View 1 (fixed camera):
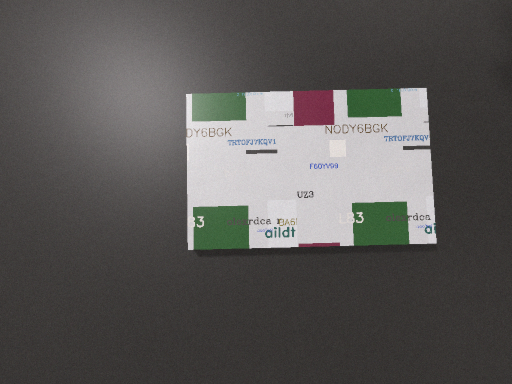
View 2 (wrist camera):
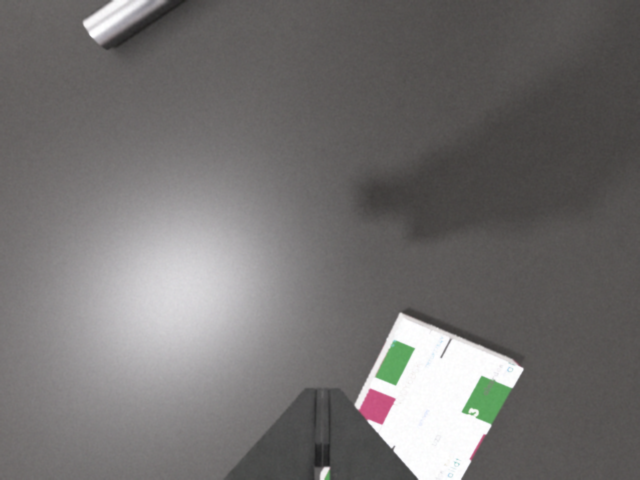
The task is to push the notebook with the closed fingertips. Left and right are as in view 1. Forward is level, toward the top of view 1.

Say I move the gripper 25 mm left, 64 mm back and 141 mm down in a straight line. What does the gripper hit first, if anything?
The notebook
